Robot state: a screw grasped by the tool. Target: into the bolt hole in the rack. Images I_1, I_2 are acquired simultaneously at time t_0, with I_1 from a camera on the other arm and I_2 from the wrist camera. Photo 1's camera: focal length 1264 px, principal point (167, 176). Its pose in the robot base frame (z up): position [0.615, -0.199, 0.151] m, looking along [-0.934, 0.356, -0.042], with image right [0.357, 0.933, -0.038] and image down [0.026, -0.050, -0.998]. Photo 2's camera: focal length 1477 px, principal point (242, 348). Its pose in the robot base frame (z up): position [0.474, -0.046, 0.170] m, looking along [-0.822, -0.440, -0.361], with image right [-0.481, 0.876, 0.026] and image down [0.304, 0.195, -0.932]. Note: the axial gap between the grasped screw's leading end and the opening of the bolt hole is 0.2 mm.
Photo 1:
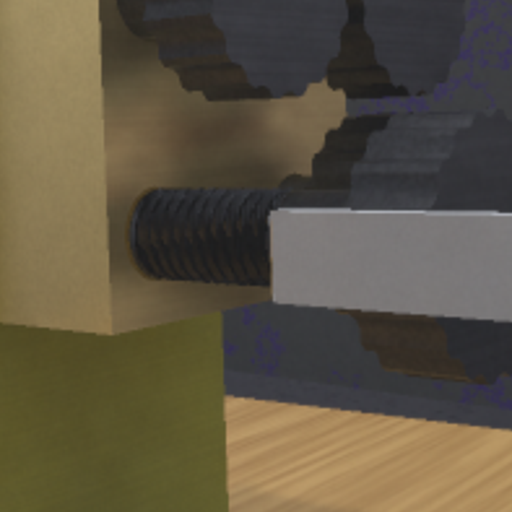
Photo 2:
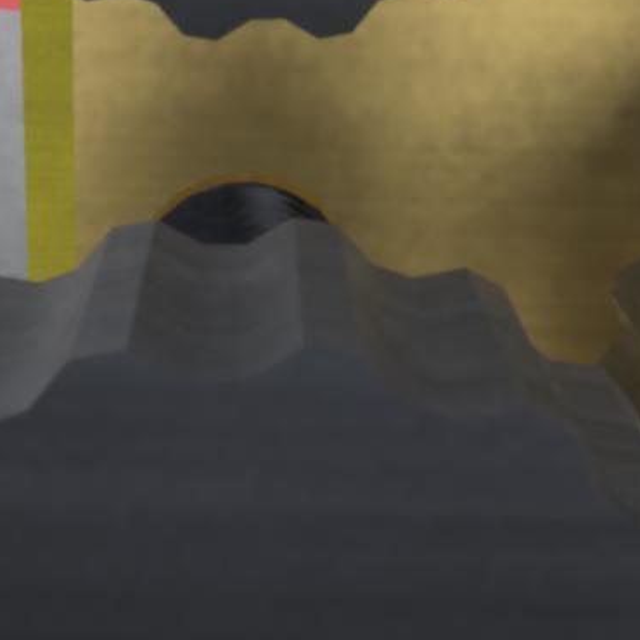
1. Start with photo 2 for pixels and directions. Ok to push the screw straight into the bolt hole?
Yes. It's lined up and straight, so push it straight in.
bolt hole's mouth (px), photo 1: (157, 233)
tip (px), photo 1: (157, 233)
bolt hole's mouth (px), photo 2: (244, 282)
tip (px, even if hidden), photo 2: (243, 283)
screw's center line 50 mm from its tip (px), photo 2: (237, 553)
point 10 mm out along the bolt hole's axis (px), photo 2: (243, 320)
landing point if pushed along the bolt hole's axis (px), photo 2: (244, 282)
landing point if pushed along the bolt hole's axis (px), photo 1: (156, 233)
